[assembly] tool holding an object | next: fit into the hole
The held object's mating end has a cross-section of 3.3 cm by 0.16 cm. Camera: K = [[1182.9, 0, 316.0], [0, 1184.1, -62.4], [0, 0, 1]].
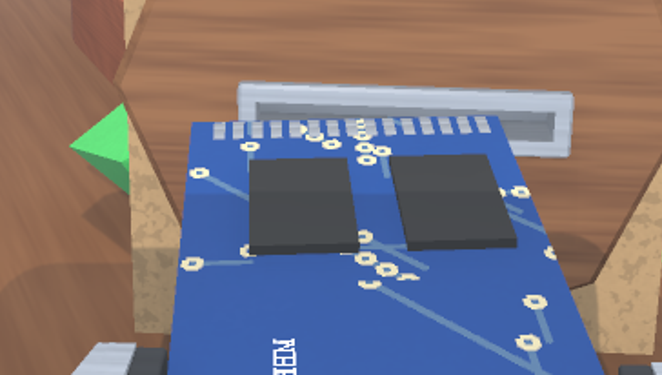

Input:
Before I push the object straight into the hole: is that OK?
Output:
No. Tilt the object's back end 6.2° left and 4.3° closer to the camera, pivoting on its tip. Shift the object 6.6 mm right and 4.6 mm farther from the camera. Then guide it straight in.
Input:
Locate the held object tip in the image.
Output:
(345, 124)
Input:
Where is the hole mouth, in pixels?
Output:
(403, 122)
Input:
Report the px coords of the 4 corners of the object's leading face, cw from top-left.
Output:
(191, 121), (497, 114), (496, 127), (192, 134)
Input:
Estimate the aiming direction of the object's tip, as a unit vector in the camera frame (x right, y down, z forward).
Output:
[-0.05, -0.33, 0.94]
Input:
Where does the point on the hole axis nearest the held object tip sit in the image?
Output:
(405, 165)
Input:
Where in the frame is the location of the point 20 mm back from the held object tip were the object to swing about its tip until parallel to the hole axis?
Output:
(338, 214)
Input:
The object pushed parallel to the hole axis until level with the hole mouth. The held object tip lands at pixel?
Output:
(348, 84)
